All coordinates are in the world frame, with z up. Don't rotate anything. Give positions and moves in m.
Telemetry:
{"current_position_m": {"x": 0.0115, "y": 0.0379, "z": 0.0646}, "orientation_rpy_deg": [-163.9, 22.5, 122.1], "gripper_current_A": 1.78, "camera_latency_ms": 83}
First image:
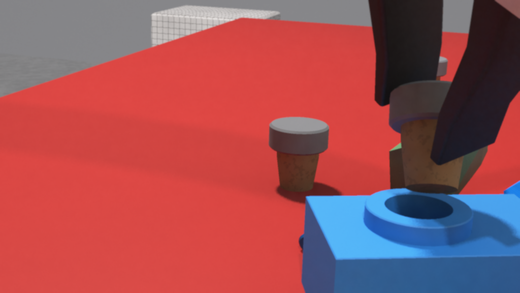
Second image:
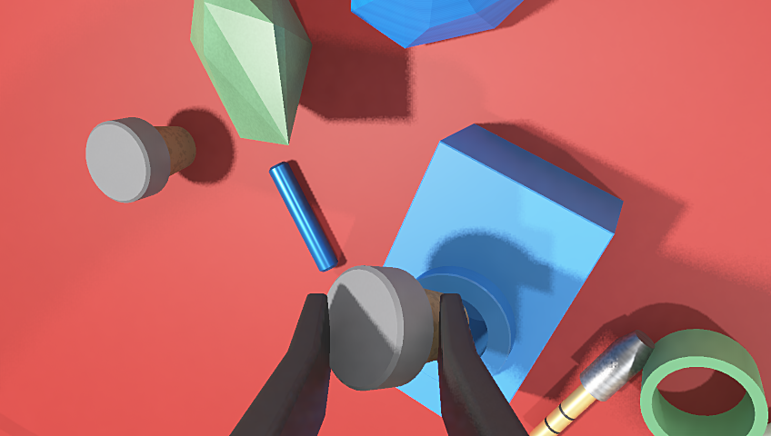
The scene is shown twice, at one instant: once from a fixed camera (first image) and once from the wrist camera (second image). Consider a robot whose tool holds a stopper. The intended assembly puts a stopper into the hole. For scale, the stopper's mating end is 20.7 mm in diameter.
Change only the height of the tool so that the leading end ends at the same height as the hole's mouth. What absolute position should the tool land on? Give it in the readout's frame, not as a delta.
{"x": 0.0115, "y": 0.0379, "z": 0.0592}
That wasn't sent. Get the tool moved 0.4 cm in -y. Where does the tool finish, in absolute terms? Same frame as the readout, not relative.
{"x": 0.0115, "y": 0.0339, "z": 0.0646}
